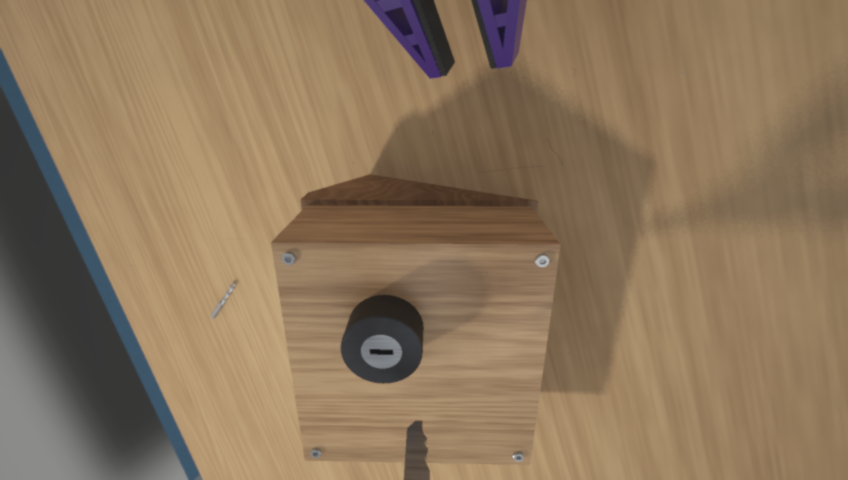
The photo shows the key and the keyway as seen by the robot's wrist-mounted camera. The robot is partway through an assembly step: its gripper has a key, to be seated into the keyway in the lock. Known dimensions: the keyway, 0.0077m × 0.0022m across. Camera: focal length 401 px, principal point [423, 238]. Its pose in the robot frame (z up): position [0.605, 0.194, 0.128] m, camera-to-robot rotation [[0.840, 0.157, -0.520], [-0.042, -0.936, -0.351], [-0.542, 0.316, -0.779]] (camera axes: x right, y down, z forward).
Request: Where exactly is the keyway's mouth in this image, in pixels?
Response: [381, 351]
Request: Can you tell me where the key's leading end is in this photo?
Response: [418, 422]
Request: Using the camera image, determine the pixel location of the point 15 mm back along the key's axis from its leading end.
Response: [417, 465]
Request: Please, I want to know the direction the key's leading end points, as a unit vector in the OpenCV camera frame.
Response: [0.02, -0.41, 0.91]
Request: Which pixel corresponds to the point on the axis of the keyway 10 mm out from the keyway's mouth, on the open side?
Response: [377, 372]
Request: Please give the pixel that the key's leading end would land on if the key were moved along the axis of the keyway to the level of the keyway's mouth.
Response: [419, 398]
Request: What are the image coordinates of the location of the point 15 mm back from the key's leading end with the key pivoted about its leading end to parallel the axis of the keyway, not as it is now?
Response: [417, 464]
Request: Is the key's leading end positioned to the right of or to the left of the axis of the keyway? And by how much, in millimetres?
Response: Right, 14.4 mm
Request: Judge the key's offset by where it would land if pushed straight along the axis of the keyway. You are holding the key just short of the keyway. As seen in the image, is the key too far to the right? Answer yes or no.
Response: Yes
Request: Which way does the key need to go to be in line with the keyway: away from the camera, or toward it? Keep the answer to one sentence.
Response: It needs to go toward the camera.
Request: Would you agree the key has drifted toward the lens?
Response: No
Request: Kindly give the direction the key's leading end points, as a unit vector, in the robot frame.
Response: [-0.52, 0.06, -0.85]
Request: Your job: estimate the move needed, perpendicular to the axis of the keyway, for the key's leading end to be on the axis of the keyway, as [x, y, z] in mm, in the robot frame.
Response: [-9.7, 19.8, 6.5]
